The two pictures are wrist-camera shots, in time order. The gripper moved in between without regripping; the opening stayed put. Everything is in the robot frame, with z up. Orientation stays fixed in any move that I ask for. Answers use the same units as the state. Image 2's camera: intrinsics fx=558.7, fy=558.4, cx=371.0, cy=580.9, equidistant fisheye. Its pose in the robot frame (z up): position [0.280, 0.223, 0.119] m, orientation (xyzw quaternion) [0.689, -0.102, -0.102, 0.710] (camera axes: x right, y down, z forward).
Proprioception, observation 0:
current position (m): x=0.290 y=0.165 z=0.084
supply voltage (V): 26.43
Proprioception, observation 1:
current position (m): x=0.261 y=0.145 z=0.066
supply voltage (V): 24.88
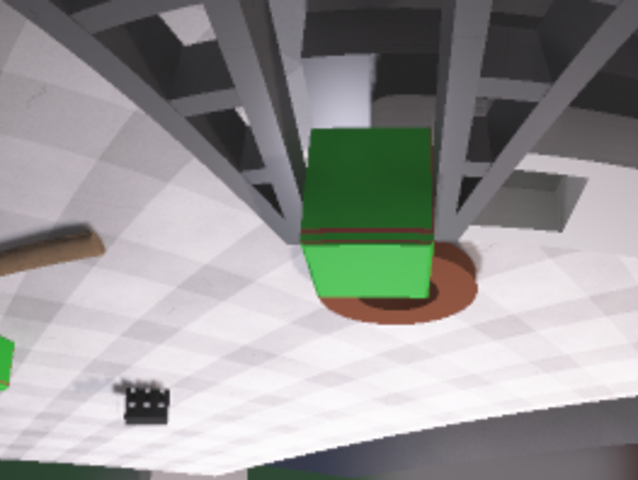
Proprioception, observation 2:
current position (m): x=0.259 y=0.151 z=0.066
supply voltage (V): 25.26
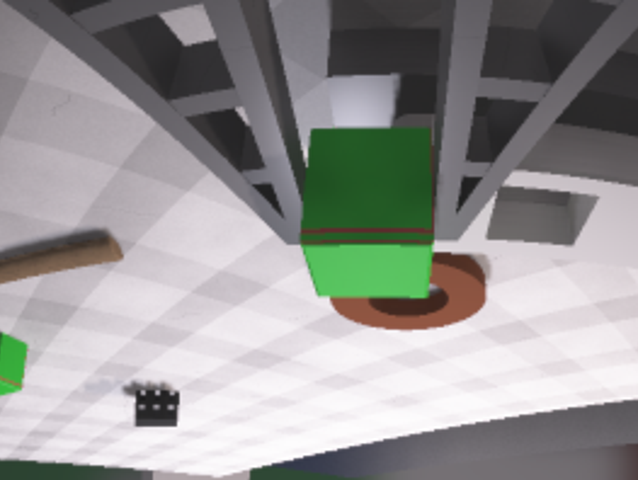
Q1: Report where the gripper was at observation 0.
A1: x=0.290 y=0.165 z=0.084
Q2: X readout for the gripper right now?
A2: 0.259 m
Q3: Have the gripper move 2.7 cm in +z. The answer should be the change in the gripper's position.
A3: x=0.000 y=0.000 z=0.027
